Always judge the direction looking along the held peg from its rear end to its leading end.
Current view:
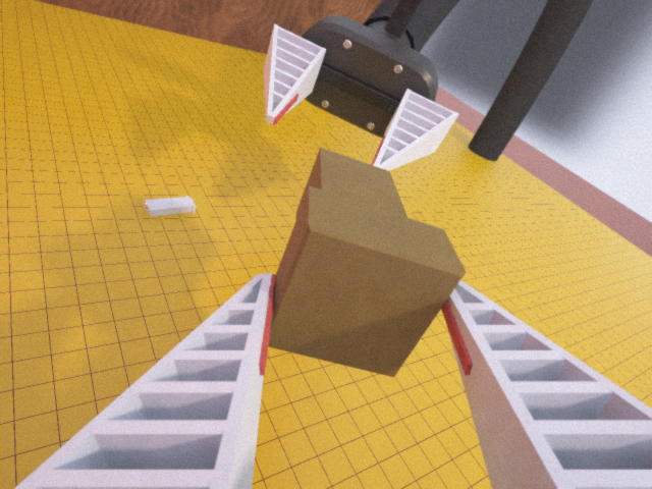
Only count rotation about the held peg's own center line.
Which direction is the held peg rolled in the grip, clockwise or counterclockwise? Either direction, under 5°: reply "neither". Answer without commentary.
Clockwise
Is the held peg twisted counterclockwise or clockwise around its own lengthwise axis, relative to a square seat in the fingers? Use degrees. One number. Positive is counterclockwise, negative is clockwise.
-20
